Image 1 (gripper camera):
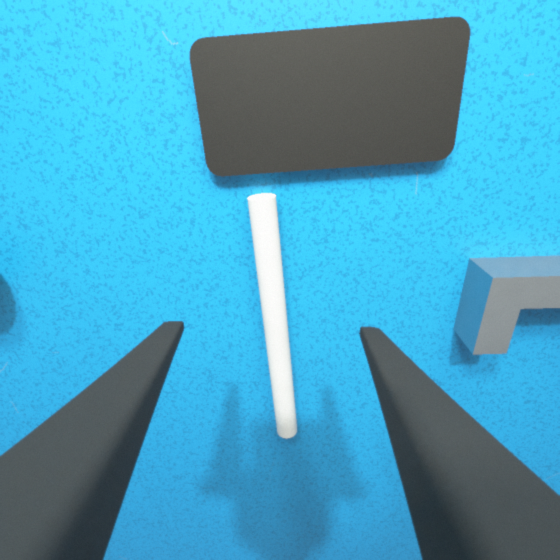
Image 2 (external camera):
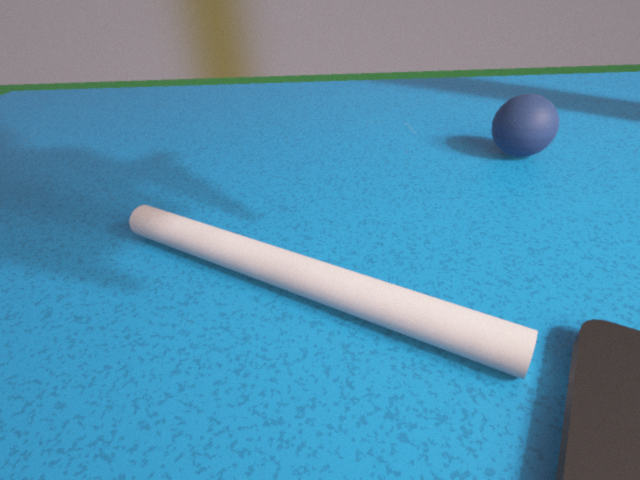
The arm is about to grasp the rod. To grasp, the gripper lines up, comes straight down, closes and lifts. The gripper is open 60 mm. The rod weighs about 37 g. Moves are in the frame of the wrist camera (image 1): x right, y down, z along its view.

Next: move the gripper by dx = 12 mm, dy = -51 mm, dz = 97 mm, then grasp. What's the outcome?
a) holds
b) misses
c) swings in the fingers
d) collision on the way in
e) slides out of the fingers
a

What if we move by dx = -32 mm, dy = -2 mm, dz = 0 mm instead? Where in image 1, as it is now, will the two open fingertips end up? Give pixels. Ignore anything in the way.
[91, 319] and [267, 324]

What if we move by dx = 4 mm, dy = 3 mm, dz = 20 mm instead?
[206, 326] and [357, 331]
